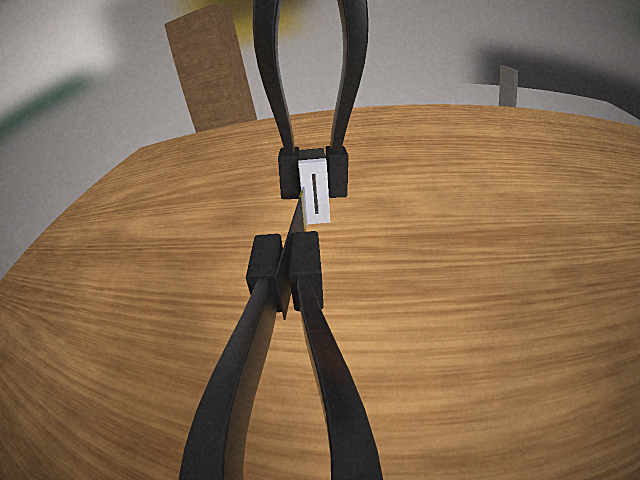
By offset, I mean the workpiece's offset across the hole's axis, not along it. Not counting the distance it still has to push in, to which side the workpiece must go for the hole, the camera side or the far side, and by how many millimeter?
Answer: To the camera side, 4.6 mm.

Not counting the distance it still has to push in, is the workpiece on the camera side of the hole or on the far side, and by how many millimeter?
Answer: On the far side, 4.6 mm.

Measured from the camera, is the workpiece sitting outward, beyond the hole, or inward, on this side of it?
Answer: Outward

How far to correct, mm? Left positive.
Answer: -5.0 mm

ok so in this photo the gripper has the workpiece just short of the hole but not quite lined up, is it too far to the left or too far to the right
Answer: too far to the left

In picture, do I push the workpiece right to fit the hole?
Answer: Yes

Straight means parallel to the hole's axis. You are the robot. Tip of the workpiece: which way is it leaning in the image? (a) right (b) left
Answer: a

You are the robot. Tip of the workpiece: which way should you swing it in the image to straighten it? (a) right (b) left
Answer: b

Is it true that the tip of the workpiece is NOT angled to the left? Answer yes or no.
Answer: yes

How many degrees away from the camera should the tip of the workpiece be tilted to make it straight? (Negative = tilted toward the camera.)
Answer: 2°

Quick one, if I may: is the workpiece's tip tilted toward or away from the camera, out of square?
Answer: Toward

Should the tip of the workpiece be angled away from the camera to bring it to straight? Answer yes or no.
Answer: yes
